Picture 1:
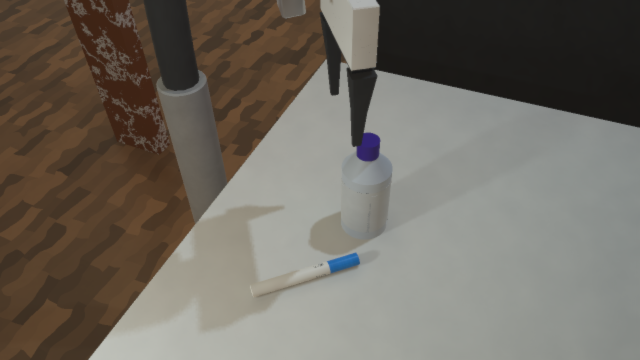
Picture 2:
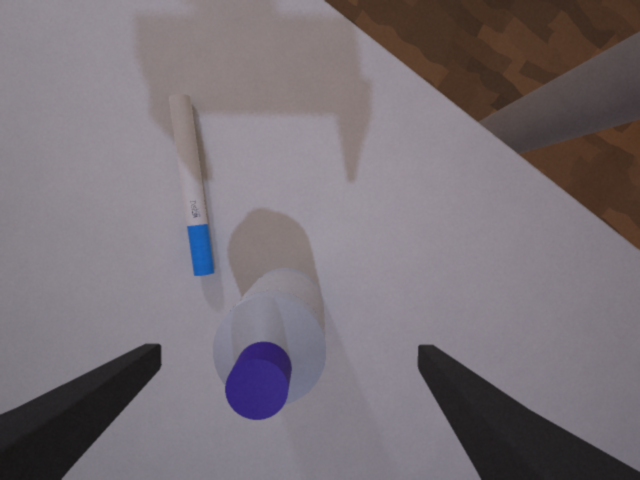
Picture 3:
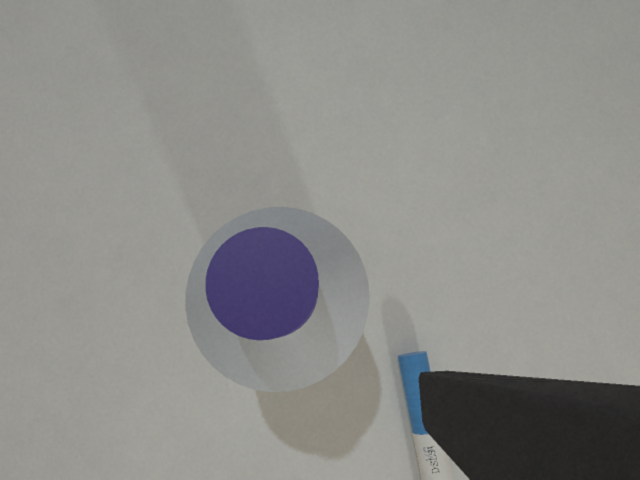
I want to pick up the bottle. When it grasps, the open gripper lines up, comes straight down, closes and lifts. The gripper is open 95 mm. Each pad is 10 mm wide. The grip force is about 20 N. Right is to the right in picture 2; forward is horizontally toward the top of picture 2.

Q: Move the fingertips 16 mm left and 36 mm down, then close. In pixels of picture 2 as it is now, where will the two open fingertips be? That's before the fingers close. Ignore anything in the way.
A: (159, 326) and (363, 327)

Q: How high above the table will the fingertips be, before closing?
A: 137 mm

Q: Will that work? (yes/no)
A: no

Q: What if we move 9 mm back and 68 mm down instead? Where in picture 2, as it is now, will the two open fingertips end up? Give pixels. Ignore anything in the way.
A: (213, 323) and (384, 324)

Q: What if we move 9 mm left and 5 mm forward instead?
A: (137, 340) and (394, 341)

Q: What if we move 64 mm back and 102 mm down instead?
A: (229, 391) and (374, 391)

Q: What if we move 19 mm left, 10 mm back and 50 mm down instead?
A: (165, 336) and (354, 336)

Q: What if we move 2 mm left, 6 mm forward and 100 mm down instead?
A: (223, 285) and (372, 286)

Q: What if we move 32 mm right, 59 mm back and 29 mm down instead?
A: (261, 456) and (467, 456)

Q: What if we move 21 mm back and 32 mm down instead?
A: (191, 372) and (398, 373)
